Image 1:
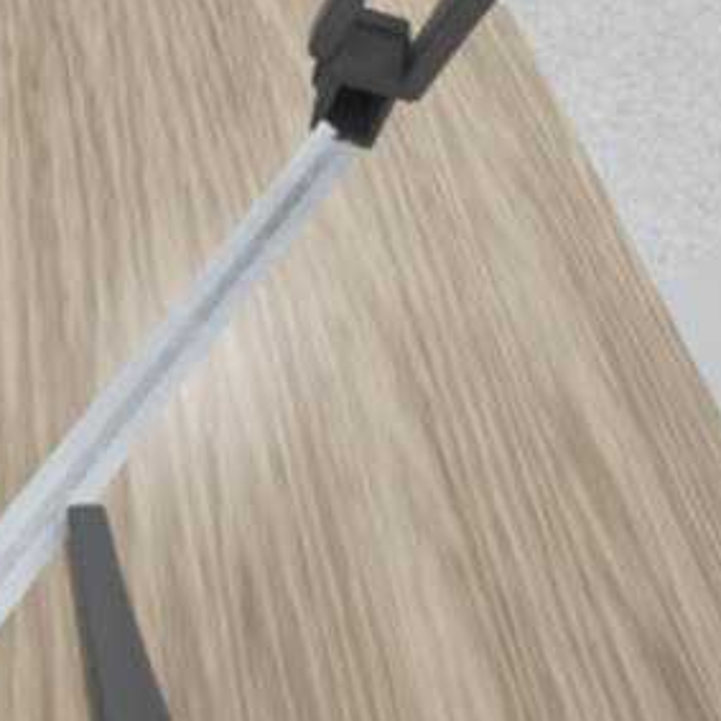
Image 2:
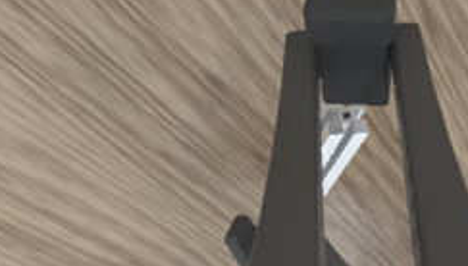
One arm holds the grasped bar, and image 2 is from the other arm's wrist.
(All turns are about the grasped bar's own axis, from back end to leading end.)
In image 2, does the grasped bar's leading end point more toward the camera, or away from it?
toward

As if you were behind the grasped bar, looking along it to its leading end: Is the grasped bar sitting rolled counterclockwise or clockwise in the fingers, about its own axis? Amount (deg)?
20° clockwise

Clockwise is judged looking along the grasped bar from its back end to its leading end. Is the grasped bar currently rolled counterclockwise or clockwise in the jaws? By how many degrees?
20° clockwise

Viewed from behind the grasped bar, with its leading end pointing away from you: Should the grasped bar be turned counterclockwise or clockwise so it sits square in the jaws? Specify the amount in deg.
20° counterclockwise
